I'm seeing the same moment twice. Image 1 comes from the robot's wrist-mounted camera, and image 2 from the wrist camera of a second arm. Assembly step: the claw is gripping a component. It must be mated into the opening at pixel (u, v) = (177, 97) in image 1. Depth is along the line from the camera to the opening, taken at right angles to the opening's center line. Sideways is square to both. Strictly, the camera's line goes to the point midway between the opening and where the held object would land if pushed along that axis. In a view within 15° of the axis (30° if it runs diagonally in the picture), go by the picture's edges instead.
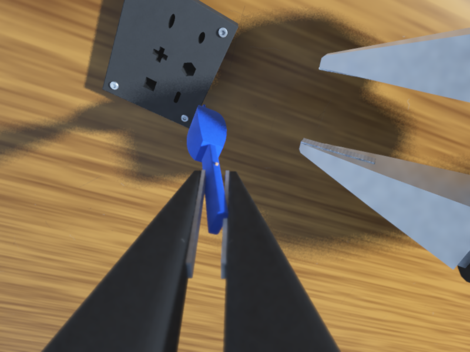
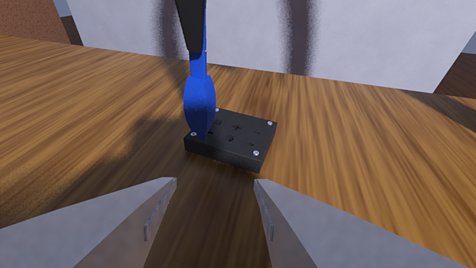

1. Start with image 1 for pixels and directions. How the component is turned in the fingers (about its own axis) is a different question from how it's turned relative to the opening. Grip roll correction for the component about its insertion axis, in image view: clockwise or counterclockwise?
counterclockwise

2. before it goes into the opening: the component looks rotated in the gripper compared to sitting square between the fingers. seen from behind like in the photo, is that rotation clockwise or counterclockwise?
clockwise

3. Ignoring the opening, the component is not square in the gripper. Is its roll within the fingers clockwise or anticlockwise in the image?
Clockwise

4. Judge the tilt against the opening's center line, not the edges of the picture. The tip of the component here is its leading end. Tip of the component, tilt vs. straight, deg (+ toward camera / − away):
-4°

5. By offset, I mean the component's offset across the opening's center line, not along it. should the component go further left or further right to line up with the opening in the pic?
further left

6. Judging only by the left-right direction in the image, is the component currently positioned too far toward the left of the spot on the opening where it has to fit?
No

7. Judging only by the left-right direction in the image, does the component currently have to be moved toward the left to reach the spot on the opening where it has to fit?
Yes

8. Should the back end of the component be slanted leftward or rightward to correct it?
It should be slanted leftward.

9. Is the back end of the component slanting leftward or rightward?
It slants rightward.

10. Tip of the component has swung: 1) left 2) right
1
